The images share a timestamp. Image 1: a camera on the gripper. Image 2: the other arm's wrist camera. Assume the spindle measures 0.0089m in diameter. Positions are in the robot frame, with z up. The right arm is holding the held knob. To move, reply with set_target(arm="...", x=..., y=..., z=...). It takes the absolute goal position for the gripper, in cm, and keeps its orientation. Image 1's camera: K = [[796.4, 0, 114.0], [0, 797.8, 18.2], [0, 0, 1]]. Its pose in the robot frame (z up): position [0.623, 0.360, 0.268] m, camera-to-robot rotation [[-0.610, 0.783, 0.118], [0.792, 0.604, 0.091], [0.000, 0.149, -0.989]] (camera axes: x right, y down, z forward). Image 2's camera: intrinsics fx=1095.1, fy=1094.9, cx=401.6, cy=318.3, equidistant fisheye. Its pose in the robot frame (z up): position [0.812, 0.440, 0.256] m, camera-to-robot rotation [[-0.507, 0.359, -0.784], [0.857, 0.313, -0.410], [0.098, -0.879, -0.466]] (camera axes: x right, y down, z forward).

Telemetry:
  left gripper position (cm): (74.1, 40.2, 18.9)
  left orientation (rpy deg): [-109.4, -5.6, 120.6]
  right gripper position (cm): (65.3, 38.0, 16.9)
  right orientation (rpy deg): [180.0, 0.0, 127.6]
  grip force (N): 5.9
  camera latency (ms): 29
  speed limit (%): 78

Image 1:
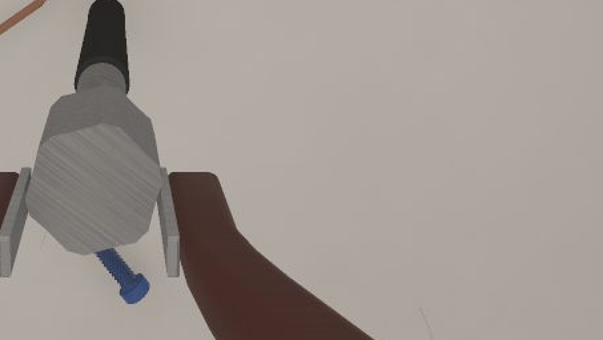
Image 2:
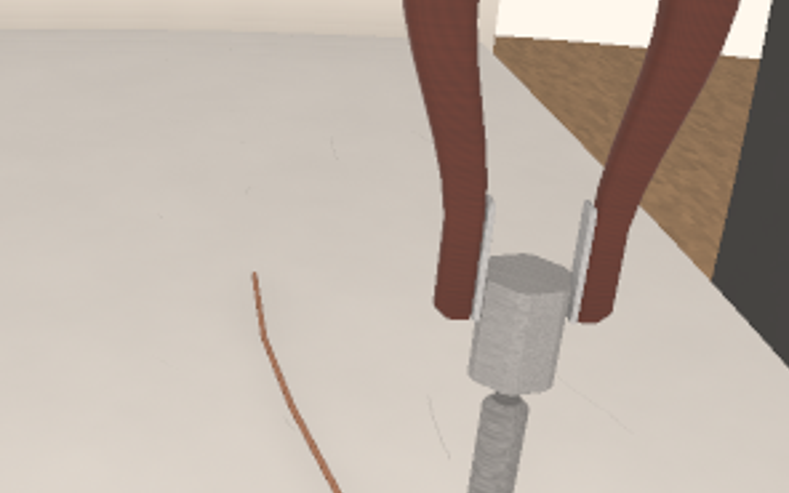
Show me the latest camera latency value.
29 ms
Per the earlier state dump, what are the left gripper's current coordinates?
(74.1, 40.2, 18.9)
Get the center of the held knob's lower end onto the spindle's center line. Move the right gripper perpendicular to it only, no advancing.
set_target(arm="right", x=65.3, y=38.0, z=16.9)
